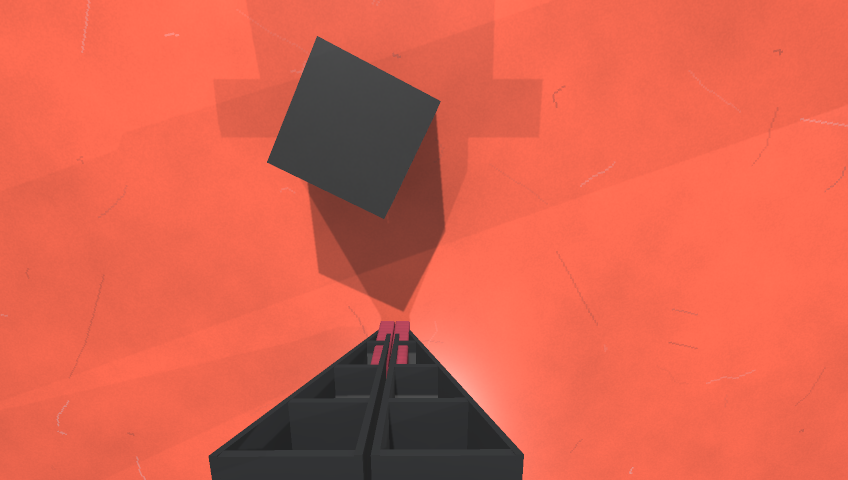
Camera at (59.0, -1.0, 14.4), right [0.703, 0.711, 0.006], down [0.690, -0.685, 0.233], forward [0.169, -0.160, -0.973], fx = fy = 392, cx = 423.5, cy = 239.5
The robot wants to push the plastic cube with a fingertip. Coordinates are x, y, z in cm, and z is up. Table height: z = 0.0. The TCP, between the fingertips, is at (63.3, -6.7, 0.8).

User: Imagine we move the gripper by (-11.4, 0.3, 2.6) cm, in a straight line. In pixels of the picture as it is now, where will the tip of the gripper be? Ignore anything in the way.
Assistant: (88, 99)

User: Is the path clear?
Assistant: Yes.

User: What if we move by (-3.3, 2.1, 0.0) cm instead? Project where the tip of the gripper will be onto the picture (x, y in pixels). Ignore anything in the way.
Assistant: (369, 239)

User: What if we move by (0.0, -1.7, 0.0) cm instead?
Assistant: (363, 366)

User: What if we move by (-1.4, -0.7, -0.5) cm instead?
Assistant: (358, 320)
